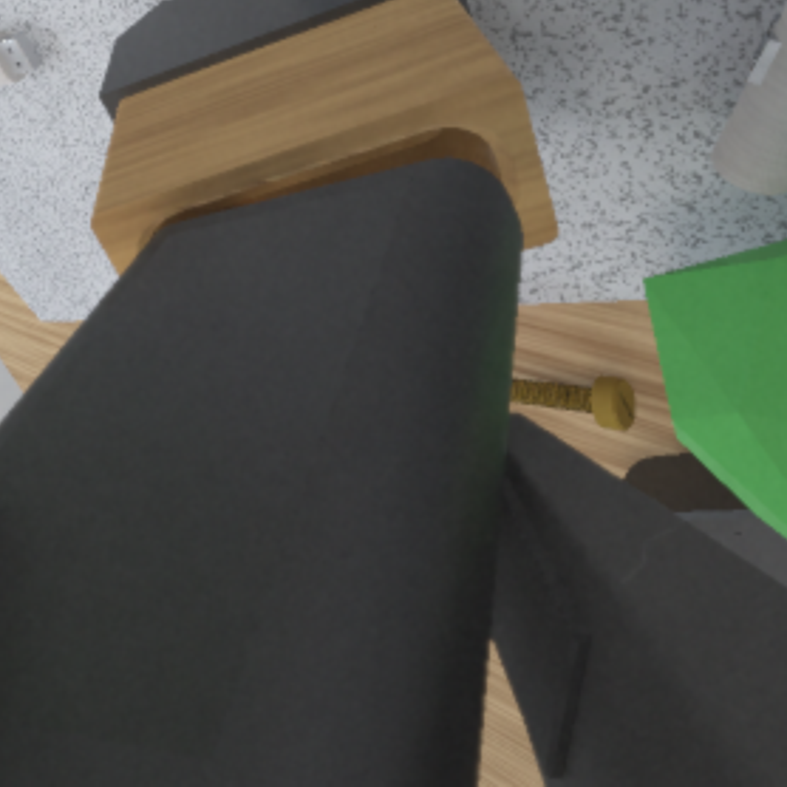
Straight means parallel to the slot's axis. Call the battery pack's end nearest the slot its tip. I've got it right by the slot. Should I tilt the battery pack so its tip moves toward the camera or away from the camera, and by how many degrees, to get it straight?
Tip toward the camera, 7°
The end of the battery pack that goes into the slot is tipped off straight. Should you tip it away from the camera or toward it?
toward
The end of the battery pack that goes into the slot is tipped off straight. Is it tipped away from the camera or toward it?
away
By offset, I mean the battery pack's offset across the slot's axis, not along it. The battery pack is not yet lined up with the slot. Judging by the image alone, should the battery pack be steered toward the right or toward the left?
Toward the right
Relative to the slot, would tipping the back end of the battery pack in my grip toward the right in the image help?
Yes
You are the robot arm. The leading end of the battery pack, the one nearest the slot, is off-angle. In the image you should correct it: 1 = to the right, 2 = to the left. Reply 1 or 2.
2
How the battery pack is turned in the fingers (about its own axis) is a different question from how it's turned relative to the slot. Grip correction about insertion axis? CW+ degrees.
+30°
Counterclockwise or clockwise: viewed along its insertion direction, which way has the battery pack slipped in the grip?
It has slipped counterclockwise in the grip.
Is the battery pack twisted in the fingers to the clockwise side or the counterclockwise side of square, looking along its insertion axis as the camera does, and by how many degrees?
the counterclockwise side, 30 degrees
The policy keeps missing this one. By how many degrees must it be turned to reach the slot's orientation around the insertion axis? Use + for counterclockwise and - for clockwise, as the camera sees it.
-6°
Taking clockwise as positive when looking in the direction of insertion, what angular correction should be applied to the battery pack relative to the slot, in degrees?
6°
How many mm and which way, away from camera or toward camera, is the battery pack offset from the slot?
6 mm toward the camera.
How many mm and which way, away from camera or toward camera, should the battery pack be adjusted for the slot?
6 mm away from the camera.
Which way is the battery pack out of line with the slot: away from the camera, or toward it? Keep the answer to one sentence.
It is out of line toward the camera.
